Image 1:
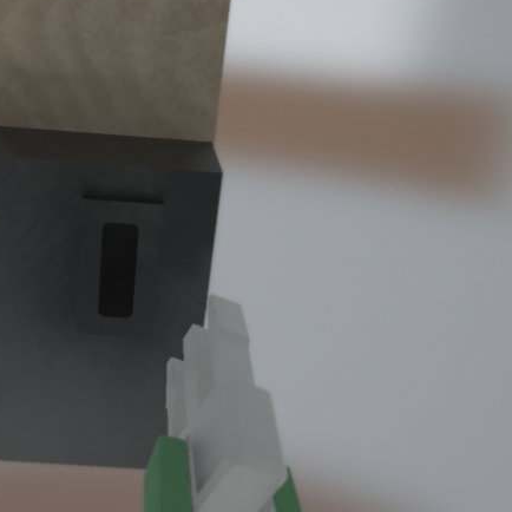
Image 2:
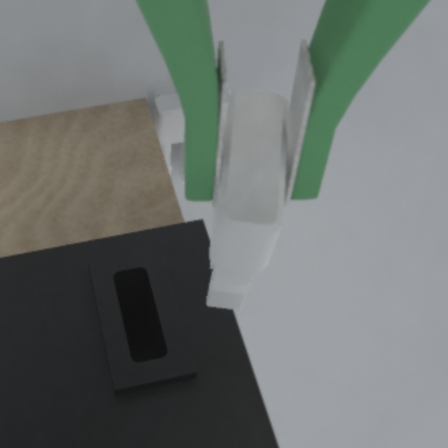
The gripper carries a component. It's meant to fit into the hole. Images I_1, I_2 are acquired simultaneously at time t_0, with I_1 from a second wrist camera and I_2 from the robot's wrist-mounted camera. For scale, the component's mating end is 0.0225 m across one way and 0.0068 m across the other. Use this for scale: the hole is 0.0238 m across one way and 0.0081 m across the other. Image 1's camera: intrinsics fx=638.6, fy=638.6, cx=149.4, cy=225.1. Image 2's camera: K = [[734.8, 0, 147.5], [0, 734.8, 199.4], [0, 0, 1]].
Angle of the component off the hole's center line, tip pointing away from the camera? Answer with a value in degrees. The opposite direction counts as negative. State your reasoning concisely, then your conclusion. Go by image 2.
Tip at (227, 261)
30 mm back along its center line: (246, 188)
If it were straight, that would be at (238, 166)
The difference has a component of 20.9 px towards the camera
At about 4.52 px/mm, that's 20.9 / 4.52 = 4.6 mm
Its tail end leans asin(4.6 / 30) = 9° that way, so its tip points away from the camera
Answer: +9

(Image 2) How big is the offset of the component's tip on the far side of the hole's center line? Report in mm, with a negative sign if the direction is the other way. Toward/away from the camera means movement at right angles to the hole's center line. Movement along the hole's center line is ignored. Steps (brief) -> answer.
Image 2: tip at (227, 261), hole at (139, 312)
Image 1: tip at (203, 335), hole at (117, 271)
Let g be the gap along the axis, d the offset away from image 2's camera, and s the offset to the right in image 2
s ≈ 18.5 mm
In image 2 it looks 9.2 mm out along the axis: 0.49 g + 0.87 d - 0.1 s = 9.2
In image 1 it looks 11.0 mm out along the axis: 0.44 g - 0.88 d + 0.21 s = 11.0
Solving: g = 19.6 mm, d = 1.7 mm
Answer: +1.7

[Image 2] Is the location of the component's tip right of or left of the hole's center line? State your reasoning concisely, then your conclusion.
Tip at (227, 261), hole at (139, 312)
Gap along the axis ≈ 19.7 mm
Pushed straight in, it lands at (221, 309)
Its miss has a component of 82.2 px right
Scale that way ≈ 4.44 px/mm
Offset = 82.2 / 4.44 = 18.5 mm
Answer: right

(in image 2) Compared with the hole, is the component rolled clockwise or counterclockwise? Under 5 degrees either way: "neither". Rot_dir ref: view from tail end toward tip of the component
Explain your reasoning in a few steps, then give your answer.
Across its tip, its midline runs from (210, 259) to (244, 263)
Matched to the hole, that would run from (211, 264) to (243, 258)
So it's rolled about 20° clockwise
Answer: clockwise

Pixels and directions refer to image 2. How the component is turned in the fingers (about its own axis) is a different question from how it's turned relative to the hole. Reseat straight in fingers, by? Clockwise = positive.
-8°

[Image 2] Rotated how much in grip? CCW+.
-8°

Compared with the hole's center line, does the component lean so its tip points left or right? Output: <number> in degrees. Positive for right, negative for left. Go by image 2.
-2

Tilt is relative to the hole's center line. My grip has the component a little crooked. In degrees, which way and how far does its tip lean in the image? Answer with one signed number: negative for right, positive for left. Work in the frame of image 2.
2°
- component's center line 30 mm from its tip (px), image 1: (213, 458)
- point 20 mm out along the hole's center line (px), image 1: (113, 315)
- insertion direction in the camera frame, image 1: [0.00, -0.37, 0.93]
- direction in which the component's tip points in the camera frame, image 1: [0.02, -0.51, 0.86]
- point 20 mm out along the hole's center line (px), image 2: (136, 264)
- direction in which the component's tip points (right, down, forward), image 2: [-0.01, 0.48, 0.88]
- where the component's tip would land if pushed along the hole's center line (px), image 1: (196, 290)

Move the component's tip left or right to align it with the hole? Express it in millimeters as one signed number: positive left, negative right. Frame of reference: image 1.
+17.9
